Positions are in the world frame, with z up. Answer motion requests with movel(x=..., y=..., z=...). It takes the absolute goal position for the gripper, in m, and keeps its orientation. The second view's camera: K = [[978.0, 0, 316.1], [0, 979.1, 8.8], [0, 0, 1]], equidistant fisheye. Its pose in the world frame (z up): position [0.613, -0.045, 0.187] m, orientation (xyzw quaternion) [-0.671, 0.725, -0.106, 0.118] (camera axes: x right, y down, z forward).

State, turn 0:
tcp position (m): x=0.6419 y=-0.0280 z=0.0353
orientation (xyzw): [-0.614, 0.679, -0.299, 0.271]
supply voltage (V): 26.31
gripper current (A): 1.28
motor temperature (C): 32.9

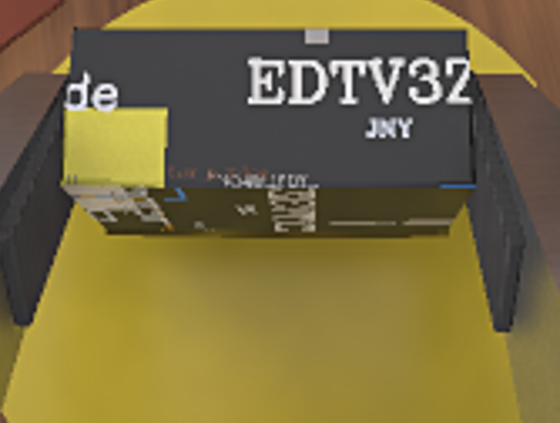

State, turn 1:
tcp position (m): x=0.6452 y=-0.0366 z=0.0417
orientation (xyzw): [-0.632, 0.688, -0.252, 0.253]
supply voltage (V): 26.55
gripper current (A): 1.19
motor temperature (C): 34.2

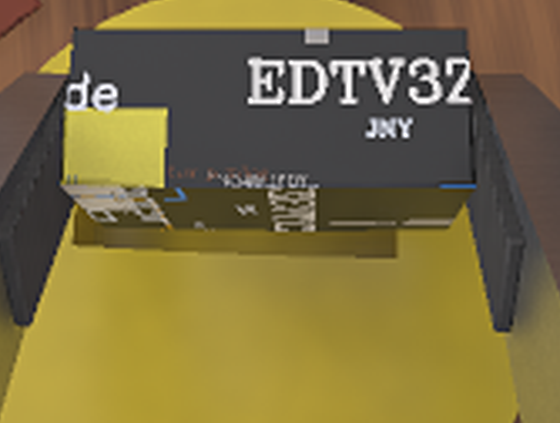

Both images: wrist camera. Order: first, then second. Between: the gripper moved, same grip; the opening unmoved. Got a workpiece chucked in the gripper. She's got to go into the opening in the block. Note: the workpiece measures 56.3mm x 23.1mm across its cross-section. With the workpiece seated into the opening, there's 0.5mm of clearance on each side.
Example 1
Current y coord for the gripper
-0.0366 m
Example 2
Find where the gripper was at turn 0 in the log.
x=0.6419 y=-0.0280 z=0.0353
